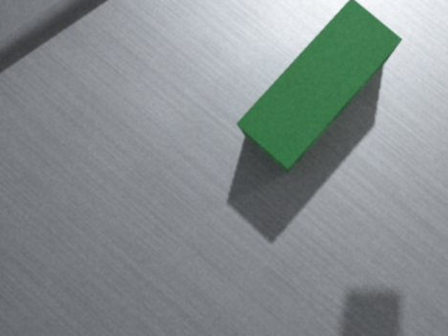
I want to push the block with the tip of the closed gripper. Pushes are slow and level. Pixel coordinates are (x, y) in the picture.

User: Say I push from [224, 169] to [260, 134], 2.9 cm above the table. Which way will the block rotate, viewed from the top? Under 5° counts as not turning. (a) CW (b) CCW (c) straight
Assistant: c
